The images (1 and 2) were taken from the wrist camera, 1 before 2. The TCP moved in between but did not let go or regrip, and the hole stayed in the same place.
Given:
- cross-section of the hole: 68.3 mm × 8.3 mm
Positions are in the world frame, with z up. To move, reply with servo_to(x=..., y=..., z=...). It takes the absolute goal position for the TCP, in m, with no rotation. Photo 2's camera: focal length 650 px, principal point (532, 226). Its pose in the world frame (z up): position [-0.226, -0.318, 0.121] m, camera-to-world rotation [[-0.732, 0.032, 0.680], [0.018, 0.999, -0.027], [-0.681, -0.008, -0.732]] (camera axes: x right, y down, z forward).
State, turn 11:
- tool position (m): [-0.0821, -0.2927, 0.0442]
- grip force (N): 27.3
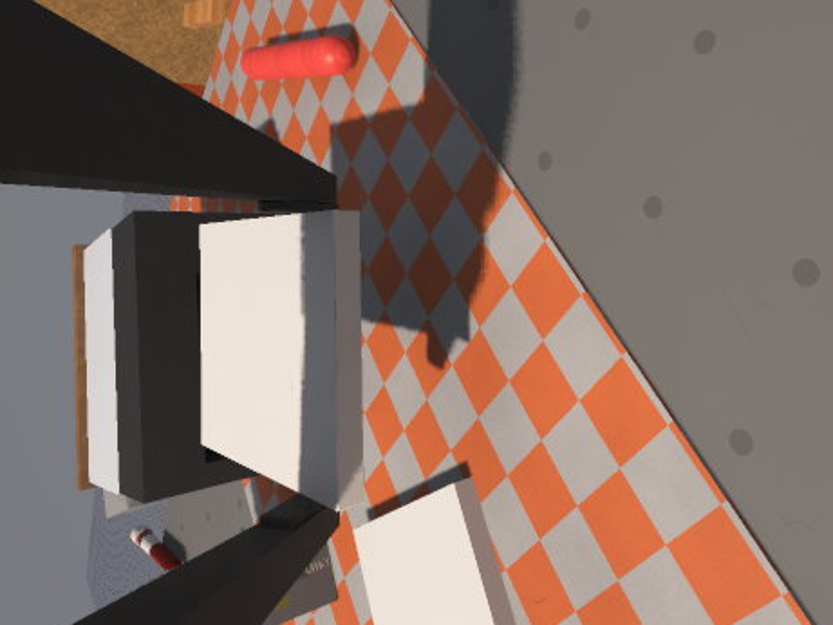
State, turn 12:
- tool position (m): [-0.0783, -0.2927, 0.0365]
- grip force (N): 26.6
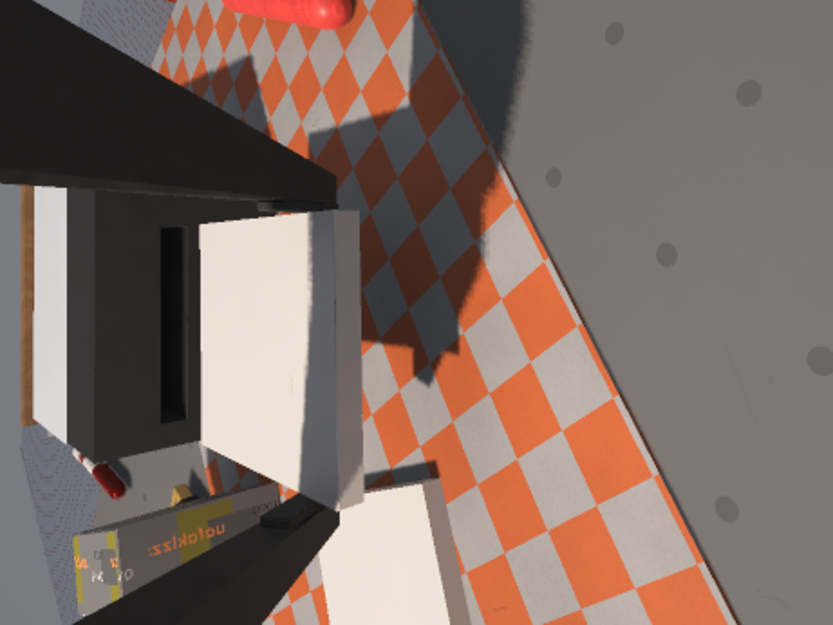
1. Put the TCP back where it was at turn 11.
servo_to(x=-0.0821, y=-0.2927, z=0.0442)
